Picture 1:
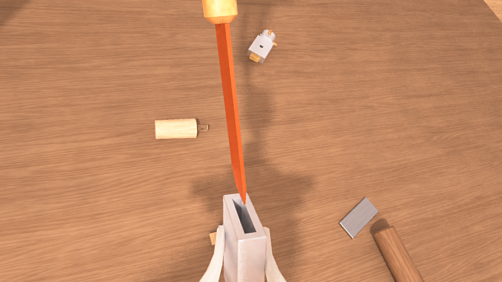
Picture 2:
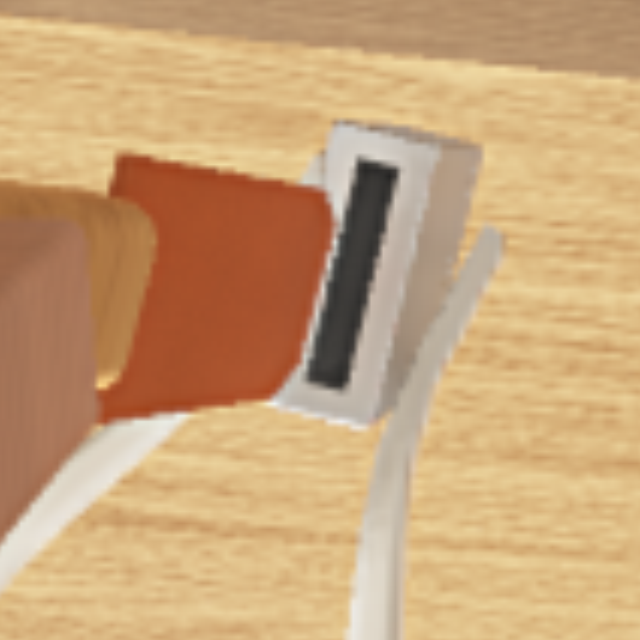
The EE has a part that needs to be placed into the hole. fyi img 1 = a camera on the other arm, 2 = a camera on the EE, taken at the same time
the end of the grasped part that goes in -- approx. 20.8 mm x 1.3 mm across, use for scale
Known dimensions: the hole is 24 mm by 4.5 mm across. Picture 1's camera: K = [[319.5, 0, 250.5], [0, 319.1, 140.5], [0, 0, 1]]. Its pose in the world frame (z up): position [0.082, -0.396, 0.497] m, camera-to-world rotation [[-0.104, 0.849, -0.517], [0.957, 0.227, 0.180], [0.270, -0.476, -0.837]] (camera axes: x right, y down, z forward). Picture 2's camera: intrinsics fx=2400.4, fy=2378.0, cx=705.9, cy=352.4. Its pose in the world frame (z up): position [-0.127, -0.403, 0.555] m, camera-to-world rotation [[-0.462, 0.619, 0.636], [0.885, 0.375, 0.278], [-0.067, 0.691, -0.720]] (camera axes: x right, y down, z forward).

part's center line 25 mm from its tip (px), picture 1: (233, 133)
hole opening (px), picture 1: (243, 213)
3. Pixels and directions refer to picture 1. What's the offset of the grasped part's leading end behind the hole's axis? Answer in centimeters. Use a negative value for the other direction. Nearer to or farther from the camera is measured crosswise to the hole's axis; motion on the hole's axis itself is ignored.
-0.21
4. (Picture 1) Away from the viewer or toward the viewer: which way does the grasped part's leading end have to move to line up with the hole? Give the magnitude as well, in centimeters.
0.21 cm away
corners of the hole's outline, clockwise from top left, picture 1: (231, 197), (241, 196), (256, 232), (244, 233)
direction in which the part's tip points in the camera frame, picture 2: [0.10, -0.02, 0.99]
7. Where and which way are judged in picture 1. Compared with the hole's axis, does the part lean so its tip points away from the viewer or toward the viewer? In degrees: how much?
0.7° toward
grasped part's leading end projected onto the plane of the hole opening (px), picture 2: (332, 288)
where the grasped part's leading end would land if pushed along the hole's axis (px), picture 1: (240, 216)
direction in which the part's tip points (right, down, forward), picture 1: [0.08, 0.92, 0.38]
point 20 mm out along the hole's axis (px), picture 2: (318, 285)
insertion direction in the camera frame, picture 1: [-0.03, 0.92, 0.40]
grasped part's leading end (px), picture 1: (240, 194)
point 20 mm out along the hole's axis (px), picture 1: (243, 169)
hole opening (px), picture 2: (351, 275)
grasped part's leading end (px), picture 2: (315, 293)
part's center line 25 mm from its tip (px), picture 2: (240, 292)
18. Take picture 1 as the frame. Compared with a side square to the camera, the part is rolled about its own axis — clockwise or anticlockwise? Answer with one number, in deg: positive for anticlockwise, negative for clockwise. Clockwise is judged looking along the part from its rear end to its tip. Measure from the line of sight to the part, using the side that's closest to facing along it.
8.6
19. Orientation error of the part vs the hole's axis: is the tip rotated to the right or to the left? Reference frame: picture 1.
right
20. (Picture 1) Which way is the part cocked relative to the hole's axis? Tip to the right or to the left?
right
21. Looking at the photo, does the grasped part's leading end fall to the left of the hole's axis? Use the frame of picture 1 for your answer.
yes
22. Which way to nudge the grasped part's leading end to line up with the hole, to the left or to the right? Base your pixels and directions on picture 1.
right
